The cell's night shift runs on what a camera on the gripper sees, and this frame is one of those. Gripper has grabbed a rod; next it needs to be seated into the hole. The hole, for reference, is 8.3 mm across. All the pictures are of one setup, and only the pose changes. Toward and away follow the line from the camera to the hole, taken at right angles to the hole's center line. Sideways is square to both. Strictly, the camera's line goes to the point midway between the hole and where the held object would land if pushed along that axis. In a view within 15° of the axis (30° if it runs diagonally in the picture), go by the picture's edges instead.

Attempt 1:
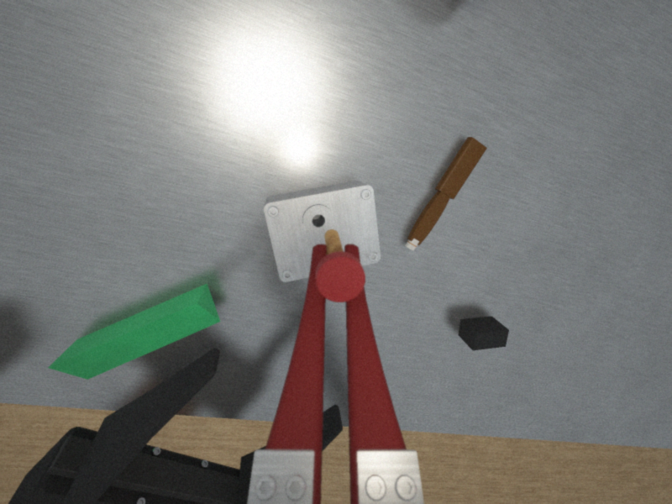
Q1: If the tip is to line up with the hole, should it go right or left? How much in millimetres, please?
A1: Left, 2.5 mm
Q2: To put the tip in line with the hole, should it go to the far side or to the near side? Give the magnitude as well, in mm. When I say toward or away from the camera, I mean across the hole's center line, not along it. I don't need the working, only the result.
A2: Near side, 3.5 mm
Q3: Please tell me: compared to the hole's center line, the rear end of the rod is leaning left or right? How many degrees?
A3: Left, 5°
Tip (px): (331, 236)
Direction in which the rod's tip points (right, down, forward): [-0.07, -0.31, 0.95]

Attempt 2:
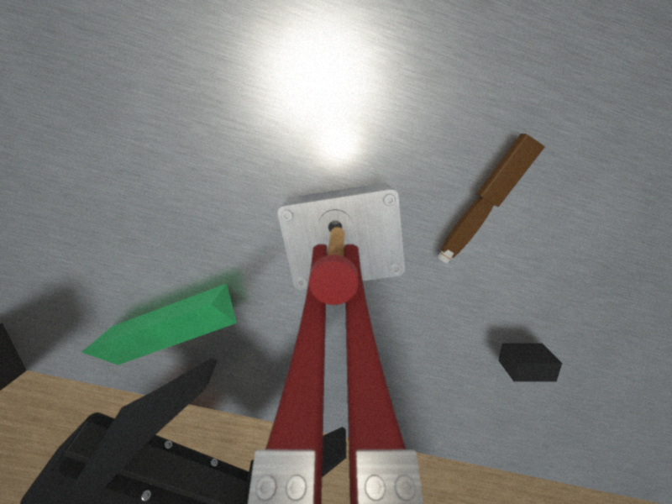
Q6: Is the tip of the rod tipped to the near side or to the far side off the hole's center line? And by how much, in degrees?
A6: Near side, 1°
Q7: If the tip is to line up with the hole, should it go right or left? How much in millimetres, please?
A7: Left, 1.2 mm
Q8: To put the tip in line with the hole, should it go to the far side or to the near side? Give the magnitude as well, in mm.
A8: Near side, 0.8 mm
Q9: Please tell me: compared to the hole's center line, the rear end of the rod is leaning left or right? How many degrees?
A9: Left, 2°
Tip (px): (337, 233)
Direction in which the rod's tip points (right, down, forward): [0.03, -0.35, 0.93]

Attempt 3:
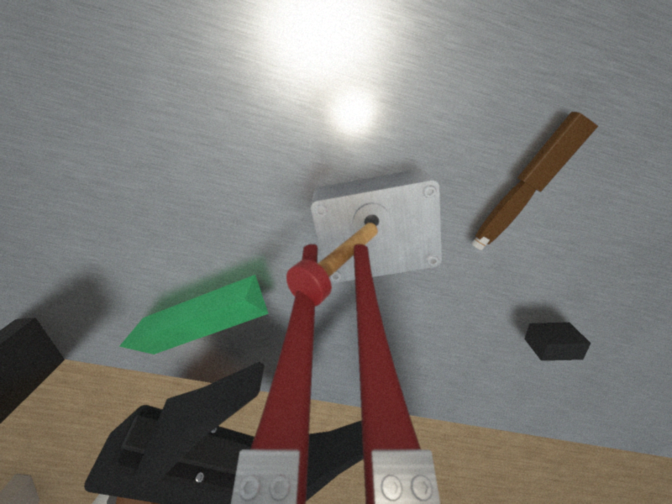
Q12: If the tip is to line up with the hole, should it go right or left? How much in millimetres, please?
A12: Right, 1.5 mm
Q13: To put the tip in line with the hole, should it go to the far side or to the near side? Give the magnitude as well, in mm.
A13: Near side, 0.7 mm
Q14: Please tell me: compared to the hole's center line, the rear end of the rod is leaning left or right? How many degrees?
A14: Left, 34°
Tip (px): (371, 229)
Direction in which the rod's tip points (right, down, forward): [0.55, -0.43, 0.71]

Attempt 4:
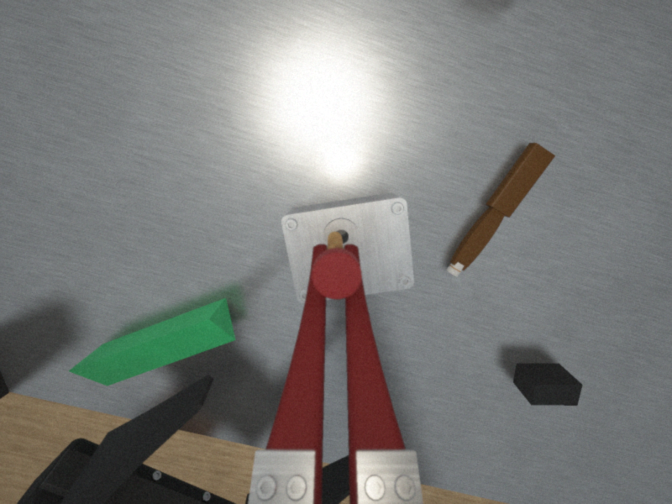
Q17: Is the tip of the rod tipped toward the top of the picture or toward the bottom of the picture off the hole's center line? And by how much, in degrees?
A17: 0°
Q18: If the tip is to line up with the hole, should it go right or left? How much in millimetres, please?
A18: Right, 3.6 mm
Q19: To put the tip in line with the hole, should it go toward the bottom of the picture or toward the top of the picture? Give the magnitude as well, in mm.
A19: Up, 0.5 mm
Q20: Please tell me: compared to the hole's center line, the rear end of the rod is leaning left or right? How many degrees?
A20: Right, 1°
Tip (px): (334, 238)
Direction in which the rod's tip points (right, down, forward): [-0.02, -0.26, 0.97]

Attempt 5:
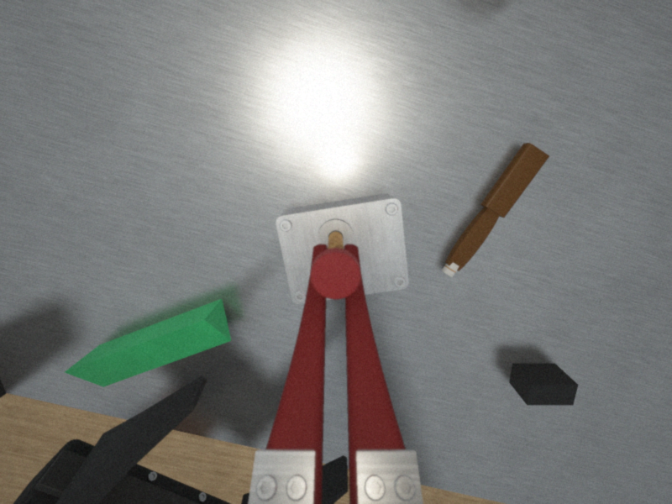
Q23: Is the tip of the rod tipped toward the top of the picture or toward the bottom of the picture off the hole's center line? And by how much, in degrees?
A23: 0°
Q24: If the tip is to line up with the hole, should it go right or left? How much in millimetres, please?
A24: 0.0 mm
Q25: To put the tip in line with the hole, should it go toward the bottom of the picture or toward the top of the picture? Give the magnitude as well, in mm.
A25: 0.0 mm
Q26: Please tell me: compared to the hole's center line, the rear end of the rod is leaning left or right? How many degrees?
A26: 0°
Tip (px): (335, 238)
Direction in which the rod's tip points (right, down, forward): [0.00, -0.26, 0.97]

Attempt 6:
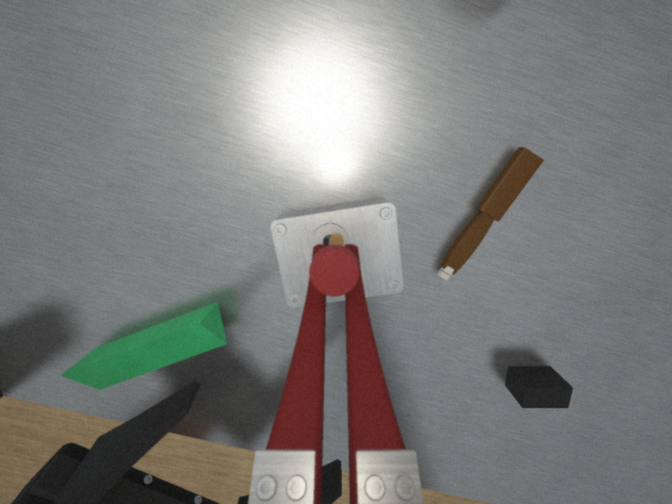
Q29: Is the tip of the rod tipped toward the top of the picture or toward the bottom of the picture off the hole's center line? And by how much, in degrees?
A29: Down, 3°
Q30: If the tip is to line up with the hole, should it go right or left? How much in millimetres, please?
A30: Left, 3.6 mm
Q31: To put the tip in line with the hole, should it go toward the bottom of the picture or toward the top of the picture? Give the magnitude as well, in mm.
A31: Down, 1.1 mm
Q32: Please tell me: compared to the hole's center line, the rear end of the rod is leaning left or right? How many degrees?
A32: Left, 1°
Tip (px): (336, 240)
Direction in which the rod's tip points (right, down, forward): [0.02, -0.22, 0.98]

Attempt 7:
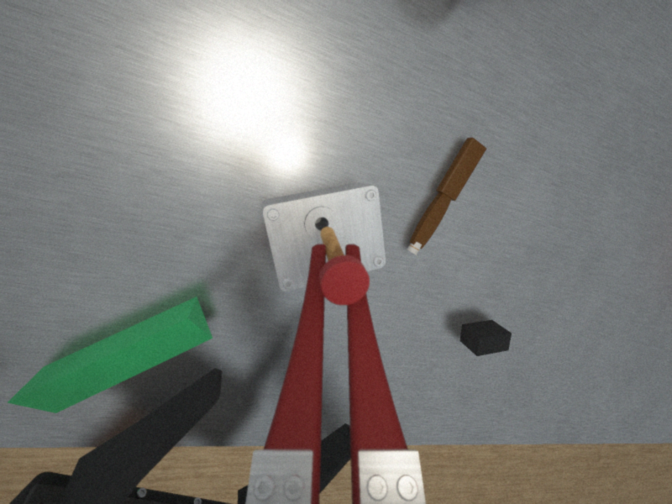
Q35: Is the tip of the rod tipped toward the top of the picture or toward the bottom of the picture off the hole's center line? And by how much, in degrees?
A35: Up, 6°
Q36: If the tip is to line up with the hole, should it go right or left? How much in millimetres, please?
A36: Right, 0.1 mm
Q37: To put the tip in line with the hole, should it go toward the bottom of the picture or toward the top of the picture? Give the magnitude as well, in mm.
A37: Up, 2.3 mm
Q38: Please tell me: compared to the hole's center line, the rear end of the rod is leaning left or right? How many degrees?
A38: Left, 6°
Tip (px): (327, 233)
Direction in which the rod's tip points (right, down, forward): [-0.15, -0.36, 0.92]

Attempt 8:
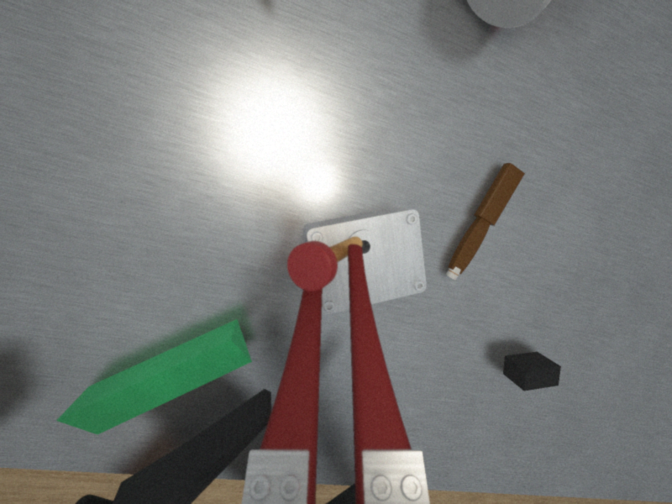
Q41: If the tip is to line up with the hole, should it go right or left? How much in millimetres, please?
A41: Right, 8.6 mm
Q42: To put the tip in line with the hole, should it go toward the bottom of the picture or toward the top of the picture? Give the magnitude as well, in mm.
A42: Down, 4.8 mm
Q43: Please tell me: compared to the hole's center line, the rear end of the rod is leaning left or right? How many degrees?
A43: Left, 33°
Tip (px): (355, 243)
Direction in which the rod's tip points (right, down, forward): [0.37, -0.16, 0.92]
